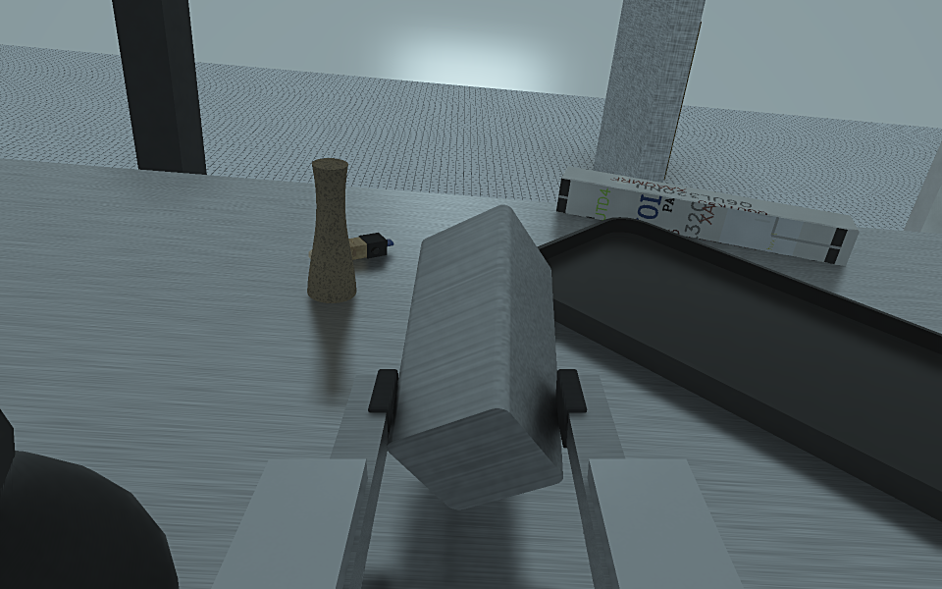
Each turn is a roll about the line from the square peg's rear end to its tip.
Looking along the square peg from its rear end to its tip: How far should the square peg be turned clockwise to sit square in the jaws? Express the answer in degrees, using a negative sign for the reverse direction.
30
